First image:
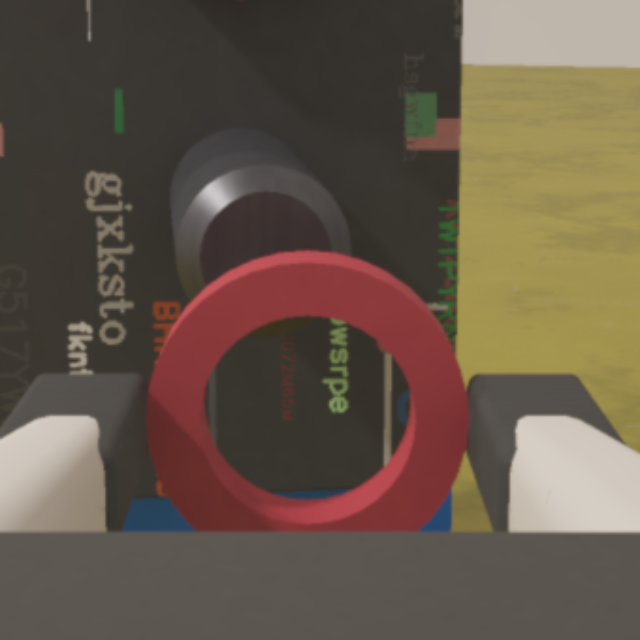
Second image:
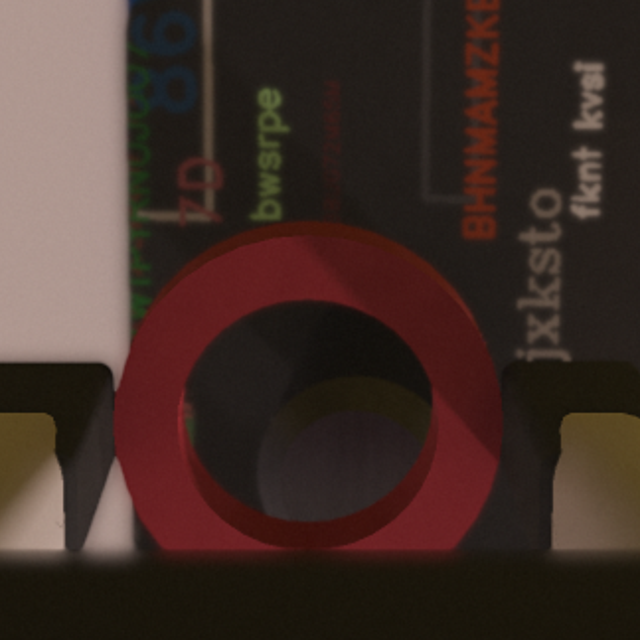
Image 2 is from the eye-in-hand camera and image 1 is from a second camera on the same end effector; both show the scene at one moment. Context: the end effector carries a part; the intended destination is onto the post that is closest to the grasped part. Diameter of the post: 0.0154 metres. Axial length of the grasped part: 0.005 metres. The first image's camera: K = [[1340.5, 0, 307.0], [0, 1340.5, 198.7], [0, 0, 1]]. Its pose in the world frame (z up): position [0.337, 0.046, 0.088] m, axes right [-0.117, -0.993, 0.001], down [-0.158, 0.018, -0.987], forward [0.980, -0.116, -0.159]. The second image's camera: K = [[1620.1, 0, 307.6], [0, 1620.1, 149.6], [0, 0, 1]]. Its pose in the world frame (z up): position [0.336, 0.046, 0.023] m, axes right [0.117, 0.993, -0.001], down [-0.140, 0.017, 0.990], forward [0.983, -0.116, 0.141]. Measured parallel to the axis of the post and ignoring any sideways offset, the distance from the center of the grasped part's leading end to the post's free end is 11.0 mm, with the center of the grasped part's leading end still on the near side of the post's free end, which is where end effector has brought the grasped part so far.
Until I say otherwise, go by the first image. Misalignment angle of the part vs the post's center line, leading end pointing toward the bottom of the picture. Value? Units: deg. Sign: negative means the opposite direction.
1

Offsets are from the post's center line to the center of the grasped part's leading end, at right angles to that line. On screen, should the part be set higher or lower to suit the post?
higher

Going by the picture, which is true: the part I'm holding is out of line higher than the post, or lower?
lower

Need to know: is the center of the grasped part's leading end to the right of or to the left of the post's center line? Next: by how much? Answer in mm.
Right, 2 mm

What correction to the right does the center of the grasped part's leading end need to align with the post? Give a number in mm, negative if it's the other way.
-2

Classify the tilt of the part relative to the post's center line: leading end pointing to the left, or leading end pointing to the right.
Right

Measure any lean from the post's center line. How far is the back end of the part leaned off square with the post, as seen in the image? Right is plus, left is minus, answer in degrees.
-7°

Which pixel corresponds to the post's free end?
(265, 256)

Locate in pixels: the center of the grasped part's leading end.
(307, 401)

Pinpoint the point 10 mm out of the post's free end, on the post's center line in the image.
(276, 282)

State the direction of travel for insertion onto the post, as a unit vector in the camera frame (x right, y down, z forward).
[-0.12, -0.16, 0.98]

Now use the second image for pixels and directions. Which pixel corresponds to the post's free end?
(357, 486)

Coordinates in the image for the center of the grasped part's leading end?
(308, 402)

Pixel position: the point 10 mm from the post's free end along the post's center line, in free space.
(344, 537)

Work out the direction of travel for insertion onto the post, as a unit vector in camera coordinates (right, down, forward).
[0.12, -0.14, 0.98]

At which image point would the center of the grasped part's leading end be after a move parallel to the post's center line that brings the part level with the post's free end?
(325, 358)

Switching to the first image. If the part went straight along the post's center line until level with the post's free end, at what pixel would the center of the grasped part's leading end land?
(292, 363)
